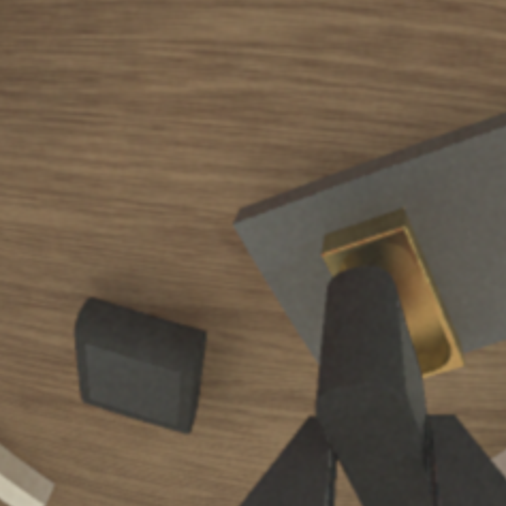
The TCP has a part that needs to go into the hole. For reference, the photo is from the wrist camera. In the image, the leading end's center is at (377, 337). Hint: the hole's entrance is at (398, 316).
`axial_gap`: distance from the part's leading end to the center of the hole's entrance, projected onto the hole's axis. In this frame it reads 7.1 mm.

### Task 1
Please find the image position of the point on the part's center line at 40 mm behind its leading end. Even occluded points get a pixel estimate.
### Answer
(381, 440)
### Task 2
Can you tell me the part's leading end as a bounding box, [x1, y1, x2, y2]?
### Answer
[330, 267, 418, 396]
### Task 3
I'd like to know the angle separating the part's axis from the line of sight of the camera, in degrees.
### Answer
39 degrees
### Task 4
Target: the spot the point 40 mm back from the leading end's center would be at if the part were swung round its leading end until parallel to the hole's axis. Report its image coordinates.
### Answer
(377, 445)
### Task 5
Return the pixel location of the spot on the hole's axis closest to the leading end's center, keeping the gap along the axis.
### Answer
(399, 331)
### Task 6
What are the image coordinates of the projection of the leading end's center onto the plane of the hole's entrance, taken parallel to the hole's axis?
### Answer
(377, 322)
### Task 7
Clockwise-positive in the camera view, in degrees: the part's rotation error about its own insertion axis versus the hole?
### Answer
7°
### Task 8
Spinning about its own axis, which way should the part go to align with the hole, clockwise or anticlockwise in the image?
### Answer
It should go anticlockwise.
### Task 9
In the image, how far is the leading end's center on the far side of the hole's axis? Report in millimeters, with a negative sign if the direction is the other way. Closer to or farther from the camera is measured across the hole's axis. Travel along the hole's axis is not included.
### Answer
2.2
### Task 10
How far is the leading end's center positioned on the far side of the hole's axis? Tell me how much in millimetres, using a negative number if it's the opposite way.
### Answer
2.2
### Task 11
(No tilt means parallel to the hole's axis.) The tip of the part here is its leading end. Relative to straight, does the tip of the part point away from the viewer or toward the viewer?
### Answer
away
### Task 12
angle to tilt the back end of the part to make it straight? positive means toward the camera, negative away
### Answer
-3°
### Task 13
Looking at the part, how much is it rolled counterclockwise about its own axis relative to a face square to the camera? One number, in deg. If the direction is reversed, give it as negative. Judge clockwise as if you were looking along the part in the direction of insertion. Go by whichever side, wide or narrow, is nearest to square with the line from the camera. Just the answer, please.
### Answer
13
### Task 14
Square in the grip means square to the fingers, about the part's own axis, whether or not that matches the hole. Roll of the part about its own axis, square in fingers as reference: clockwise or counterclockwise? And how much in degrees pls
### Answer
counterclockwise, 14 degrees
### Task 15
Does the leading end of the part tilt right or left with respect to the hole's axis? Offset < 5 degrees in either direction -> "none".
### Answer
none
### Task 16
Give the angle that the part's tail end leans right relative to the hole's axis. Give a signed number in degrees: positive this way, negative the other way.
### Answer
1
